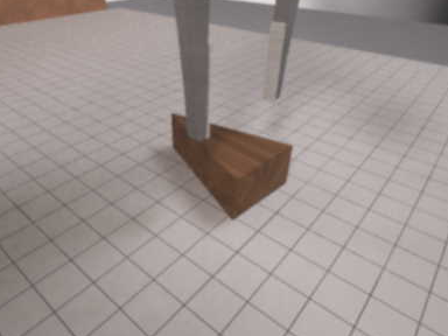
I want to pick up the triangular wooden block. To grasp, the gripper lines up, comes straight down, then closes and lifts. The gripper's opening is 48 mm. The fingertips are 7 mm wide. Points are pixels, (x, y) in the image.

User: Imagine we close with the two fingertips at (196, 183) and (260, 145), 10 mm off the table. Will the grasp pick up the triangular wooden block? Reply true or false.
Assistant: true
